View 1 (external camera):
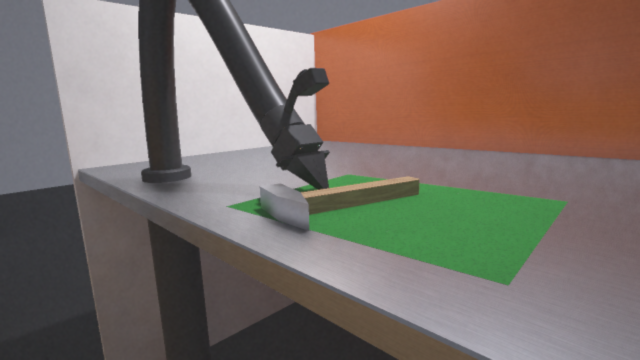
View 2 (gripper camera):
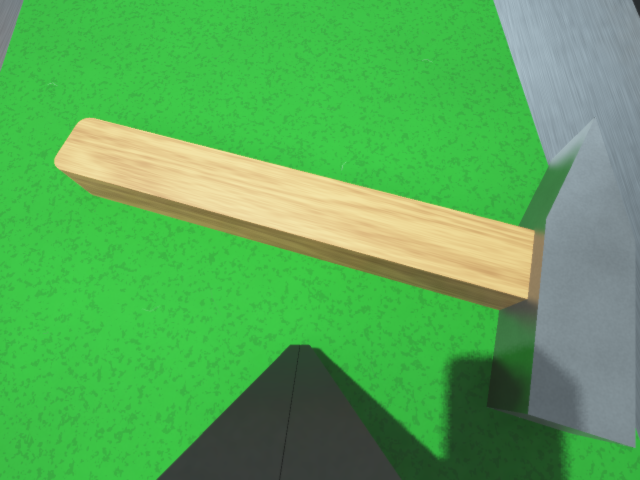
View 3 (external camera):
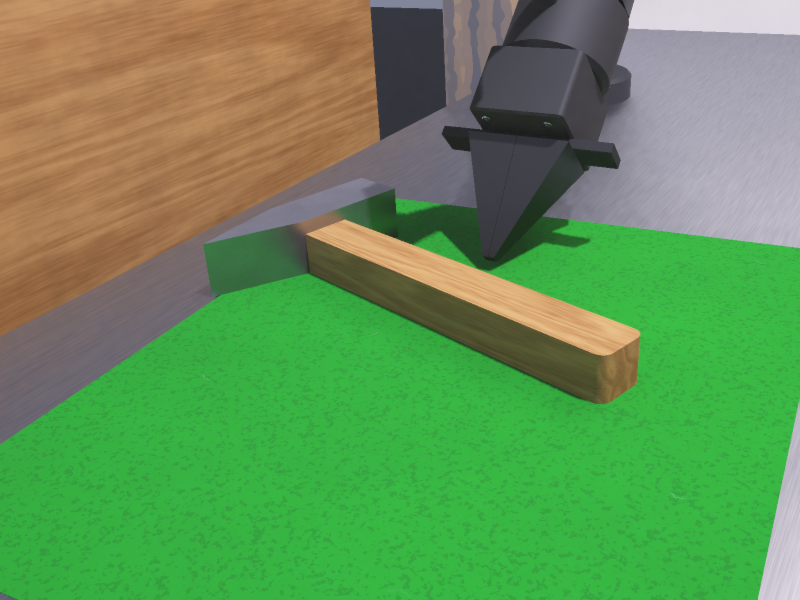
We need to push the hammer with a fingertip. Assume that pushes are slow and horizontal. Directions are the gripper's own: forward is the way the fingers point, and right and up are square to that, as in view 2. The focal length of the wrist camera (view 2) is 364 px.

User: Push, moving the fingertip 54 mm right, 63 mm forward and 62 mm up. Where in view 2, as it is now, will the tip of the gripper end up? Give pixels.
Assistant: (426, 147)

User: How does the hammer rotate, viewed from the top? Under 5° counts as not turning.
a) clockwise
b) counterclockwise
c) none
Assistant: a
